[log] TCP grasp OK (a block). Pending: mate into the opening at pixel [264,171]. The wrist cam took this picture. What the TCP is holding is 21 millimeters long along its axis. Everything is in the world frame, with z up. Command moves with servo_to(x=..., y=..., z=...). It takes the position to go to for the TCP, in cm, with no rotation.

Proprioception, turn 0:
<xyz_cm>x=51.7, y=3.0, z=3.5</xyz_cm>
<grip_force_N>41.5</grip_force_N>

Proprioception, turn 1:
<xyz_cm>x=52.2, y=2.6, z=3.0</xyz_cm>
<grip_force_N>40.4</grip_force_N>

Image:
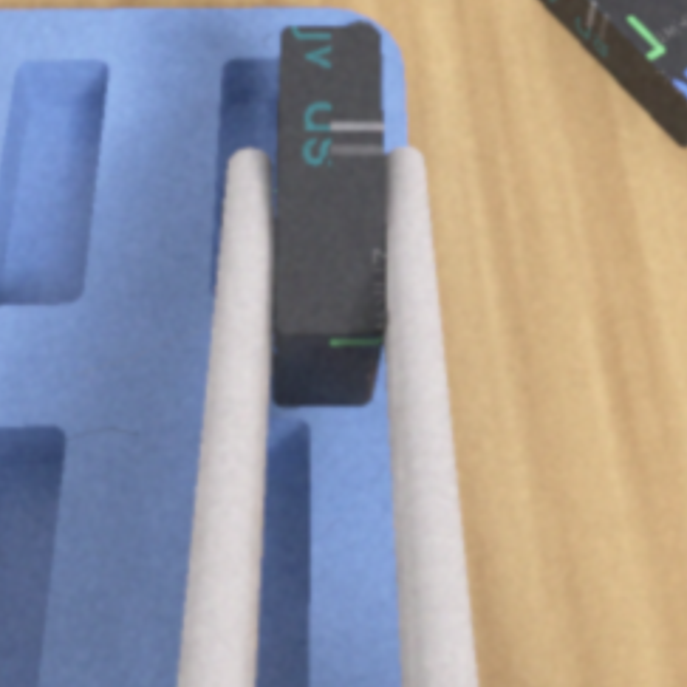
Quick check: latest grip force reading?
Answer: 40.4 N
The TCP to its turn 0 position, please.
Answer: servo_to(x=51.7, y=3.0, z=3.5)
